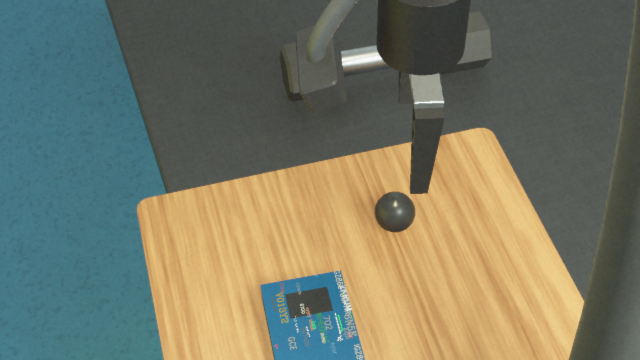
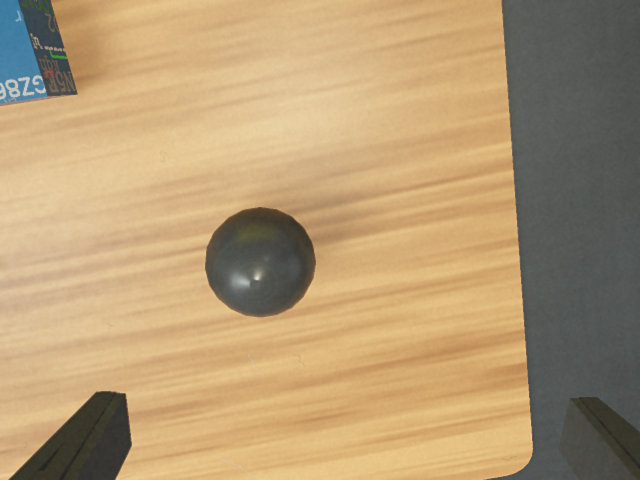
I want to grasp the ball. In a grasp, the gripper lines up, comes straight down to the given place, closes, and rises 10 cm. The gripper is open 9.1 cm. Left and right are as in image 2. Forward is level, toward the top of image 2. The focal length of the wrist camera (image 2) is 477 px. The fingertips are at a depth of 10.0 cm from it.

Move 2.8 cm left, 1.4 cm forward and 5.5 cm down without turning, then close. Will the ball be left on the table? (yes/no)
no
